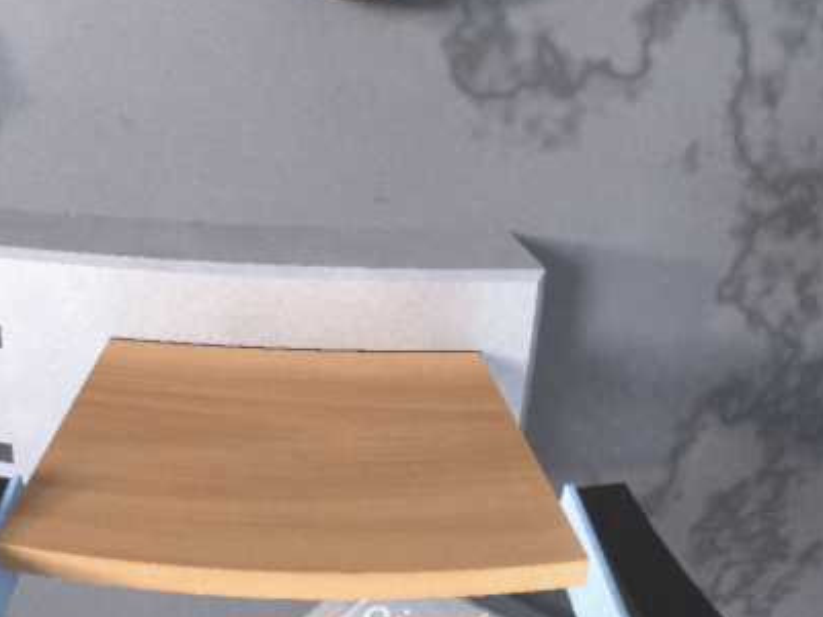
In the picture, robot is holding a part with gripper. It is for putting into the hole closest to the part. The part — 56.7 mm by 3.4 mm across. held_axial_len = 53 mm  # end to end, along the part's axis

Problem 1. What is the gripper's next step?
It's lined up and straight, so slide it straight in.

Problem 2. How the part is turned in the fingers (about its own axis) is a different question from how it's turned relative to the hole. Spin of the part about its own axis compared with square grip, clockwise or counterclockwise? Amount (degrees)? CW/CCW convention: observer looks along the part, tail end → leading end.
clockwise, 1.1°

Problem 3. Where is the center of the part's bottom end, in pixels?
(294, 359)

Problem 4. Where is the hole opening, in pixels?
(295, 360)

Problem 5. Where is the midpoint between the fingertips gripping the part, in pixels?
(292, 524)

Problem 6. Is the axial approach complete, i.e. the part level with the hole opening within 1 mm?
yes

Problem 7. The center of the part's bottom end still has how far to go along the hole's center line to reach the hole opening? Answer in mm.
0.2 mm

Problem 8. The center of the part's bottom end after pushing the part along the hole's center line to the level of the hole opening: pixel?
(294, 359)

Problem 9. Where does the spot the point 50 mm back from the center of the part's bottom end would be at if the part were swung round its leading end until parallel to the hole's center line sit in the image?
(292, 569)
